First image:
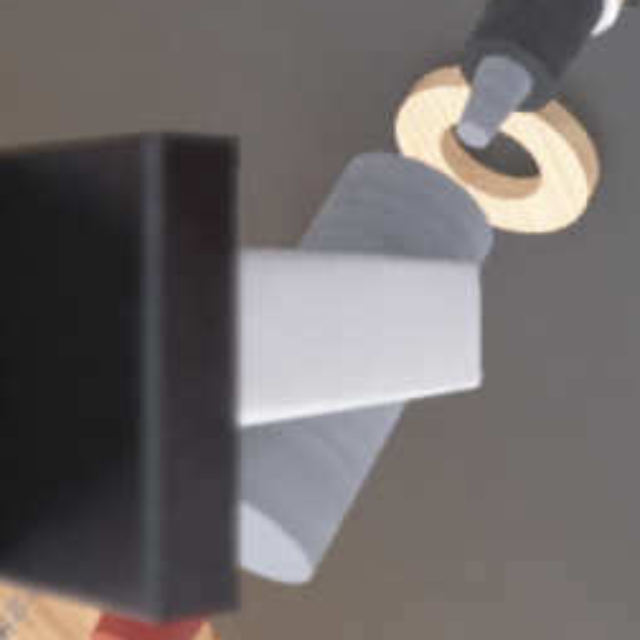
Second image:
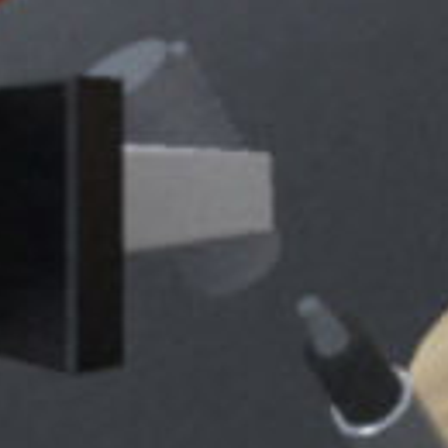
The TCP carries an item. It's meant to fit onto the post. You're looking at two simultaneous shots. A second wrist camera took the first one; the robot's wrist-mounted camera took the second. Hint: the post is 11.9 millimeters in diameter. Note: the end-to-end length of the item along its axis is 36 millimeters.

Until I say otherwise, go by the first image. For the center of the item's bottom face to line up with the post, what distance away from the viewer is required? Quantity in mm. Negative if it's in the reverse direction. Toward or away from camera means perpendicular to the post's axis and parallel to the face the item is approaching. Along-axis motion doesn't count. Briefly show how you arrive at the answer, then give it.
The first image: leading end at (419, 205), post at (472, 135)
The second image: leading end at (235, 260), post at (307, 304)
Let g be the gap along the axis, d the offset away from the first image's camera, and s the offset to the right in the first image
s ≈ -1.1 mm
In the first image it looks 8.3 mm out along the axis: 0.81 g + 0.59 d = 8.3
In the second image it looks -5.2 mm across the axis (right is positive): 0.97 d + 0.26 s = -5.2
Solving: g = 13.9 mm, d = -5.1 mm
Answer: 5.1
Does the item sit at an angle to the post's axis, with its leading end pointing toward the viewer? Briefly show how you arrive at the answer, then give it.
Leading end at (419, 205)
30 mm back along its center line: (267, 466)
If it were straight, that would be at (272, 461)
The difference has a component of 6.6 px away from the viewer
At about 4.61 px/mm, that's 6.6 / 4.61 = 1.4 mm
Its tail end leans asin(1.4 / 30) = 3° that way, so its leading end points toward the viewer
Answer: yes
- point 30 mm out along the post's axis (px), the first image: (341, 364)
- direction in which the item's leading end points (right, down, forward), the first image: [0.48, -0.72, 0.50]
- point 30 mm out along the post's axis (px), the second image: (212, 164)
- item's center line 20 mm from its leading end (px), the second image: (174, 161)
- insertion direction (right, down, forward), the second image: [0.53, 0.77, 0.35]
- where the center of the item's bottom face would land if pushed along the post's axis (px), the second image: (279, 322)
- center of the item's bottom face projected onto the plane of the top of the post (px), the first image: (477, 103)
